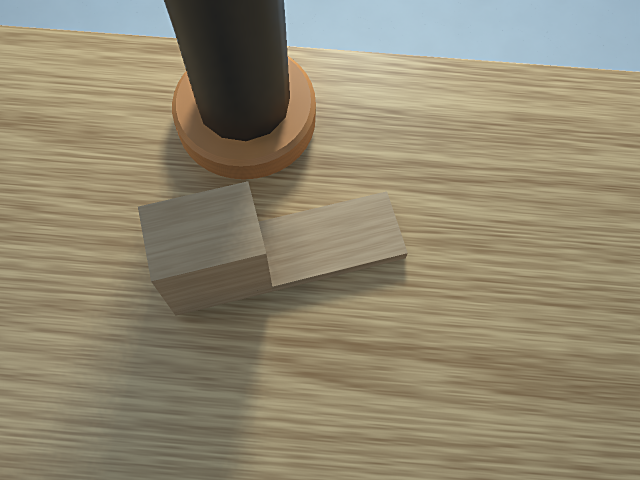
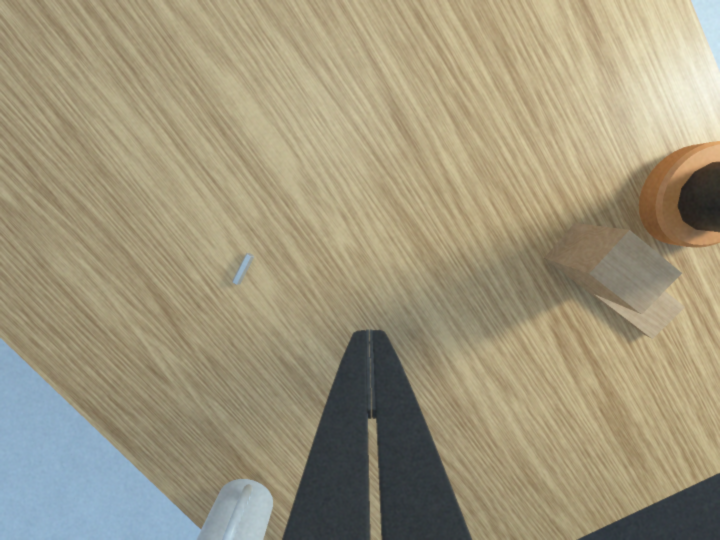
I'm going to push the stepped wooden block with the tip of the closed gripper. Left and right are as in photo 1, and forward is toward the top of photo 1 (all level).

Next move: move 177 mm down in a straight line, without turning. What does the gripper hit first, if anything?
The table
